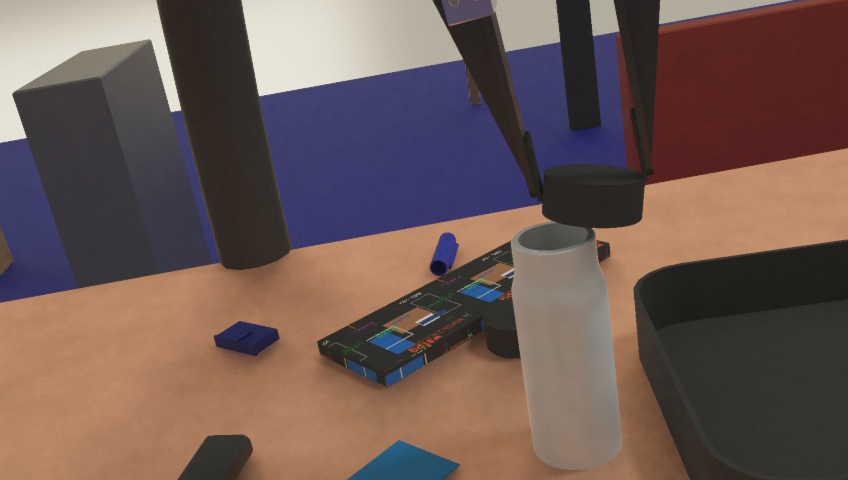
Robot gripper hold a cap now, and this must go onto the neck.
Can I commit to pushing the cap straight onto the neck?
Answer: No. Swing the cap's rear end 9 degrees left and 7 degrees toward the camera, pivoting on its lower end. Move the cap 16.0 mm left and 4.9 mm toward the camera. Then guide it straight on.
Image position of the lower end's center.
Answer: [591, 215]
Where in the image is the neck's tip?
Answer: [552, 236]
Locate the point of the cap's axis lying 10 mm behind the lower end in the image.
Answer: [593, 190]
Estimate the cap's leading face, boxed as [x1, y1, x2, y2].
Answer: [542, 203, 641, 228]
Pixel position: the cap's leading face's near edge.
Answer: [595, 228]
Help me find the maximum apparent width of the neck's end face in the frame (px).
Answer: 82 px
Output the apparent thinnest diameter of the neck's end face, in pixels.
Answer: 31 px
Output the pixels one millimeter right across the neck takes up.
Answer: 2.6
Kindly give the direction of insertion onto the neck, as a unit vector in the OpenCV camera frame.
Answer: [0.16, 0.92, 0.37]
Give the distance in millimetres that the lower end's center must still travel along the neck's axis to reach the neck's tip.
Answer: 5.1 mm
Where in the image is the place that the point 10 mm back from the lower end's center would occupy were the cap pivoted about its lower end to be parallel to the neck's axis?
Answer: [589, 191]
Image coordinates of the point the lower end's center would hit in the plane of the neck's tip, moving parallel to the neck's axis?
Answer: [592, 227]
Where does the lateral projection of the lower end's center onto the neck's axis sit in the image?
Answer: [551, 224]
